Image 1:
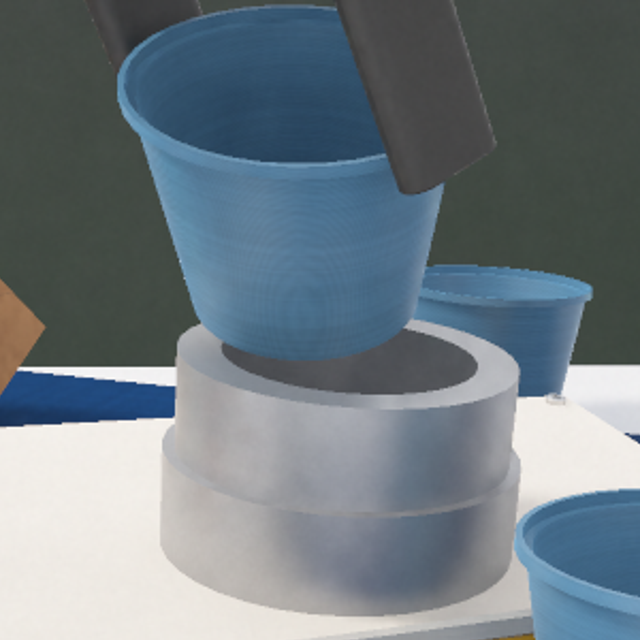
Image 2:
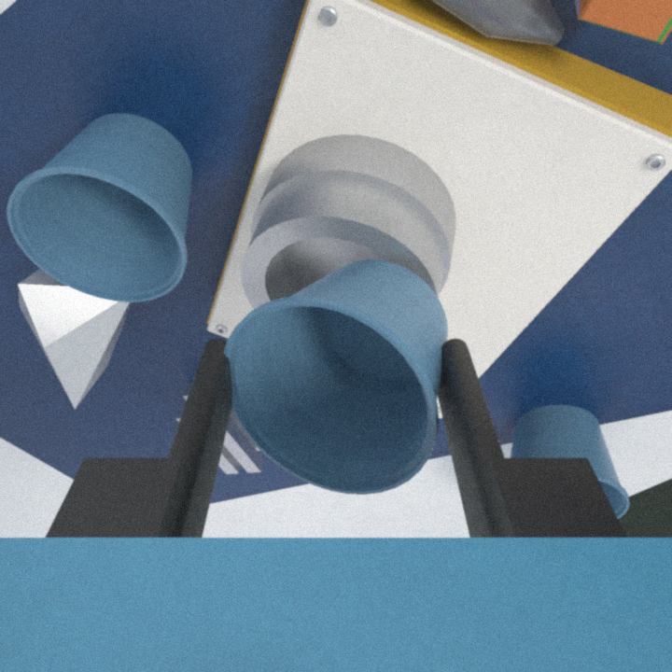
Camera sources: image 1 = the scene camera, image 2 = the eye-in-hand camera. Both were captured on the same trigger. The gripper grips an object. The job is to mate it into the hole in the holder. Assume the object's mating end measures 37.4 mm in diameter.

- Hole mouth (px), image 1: x=351, y=354
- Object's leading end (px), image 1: x=306, y=295
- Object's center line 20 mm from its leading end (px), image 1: x=302, y=190
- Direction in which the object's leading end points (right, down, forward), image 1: [-0.08, 0.75, 0.66]
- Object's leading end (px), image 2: x=381, y=322
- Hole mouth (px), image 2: x=337, y=295
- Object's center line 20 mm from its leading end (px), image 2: x=354, y=360
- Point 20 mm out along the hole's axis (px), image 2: x=322, y=349
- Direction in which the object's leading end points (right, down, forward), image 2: [0.39, -0.49, 0.78]
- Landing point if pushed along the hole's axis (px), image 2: x=384, y=305
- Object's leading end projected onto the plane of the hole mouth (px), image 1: x=304, y=332

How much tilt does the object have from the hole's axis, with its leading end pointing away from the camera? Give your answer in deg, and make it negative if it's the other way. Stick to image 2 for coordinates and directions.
15

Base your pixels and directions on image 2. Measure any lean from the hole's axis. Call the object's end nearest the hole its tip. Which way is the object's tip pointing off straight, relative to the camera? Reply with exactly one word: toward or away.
away

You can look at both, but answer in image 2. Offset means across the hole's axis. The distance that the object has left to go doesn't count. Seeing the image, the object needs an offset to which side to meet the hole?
The left

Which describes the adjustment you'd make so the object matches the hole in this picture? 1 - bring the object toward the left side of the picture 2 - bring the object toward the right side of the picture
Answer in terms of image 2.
1

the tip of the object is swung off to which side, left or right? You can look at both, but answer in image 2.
right

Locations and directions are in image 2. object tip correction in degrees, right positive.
-14

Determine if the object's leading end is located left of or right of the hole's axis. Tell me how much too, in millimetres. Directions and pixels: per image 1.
8.0 mm left

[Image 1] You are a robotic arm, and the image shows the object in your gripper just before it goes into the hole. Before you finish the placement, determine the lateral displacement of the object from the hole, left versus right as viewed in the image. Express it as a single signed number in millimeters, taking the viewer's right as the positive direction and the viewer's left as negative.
-8.0 mm
